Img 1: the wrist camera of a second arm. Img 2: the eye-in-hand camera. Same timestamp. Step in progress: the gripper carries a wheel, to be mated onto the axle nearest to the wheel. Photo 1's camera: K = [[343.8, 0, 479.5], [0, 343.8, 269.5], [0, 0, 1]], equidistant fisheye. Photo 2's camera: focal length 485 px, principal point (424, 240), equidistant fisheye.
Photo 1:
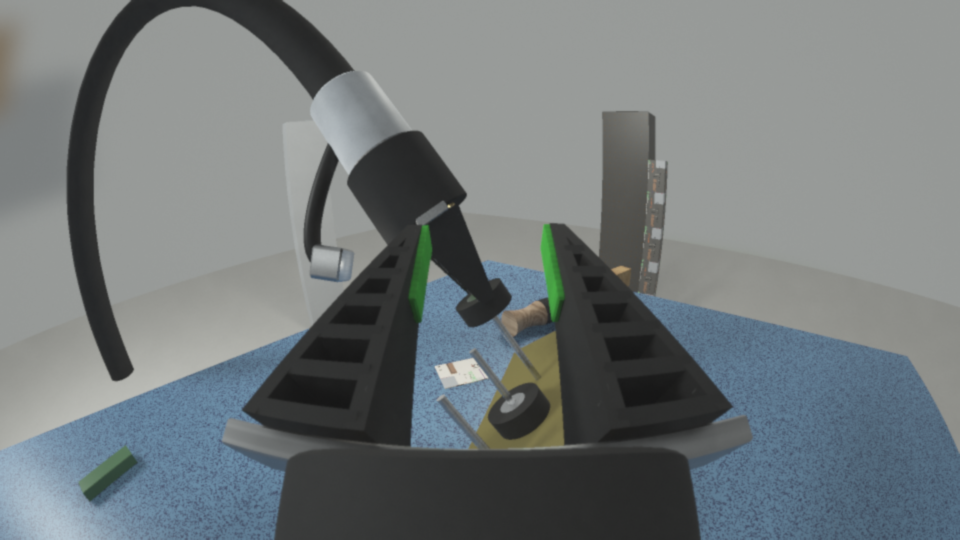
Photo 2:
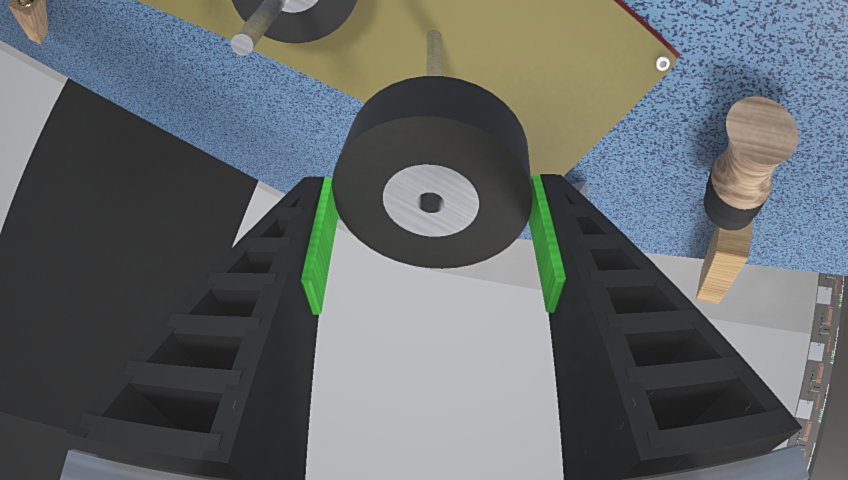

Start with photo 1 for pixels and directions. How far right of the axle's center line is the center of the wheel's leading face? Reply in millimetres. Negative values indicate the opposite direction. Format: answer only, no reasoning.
0.0
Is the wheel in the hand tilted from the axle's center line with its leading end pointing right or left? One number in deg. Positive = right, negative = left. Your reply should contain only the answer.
0
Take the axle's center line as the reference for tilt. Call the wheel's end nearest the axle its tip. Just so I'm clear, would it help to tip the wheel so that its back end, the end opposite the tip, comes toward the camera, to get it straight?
No
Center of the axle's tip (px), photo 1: (494, 317)
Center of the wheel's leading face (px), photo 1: (489, 311)
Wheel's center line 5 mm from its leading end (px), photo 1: (486, 306)
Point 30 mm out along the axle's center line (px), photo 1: (471, 285)
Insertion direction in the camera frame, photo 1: [0.58, 0.81, 0.08]
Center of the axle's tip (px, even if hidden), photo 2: (437, 139)
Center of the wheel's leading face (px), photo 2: (437, 154)
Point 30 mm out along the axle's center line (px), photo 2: (439, 229)
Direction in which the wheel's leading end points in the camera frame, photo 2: [0.11, -0.72, 0.68]
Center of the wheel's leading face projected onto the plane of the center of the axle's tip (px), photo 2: (437, 139)
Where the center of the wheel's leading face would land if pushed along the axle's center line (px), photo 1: (494, 317)
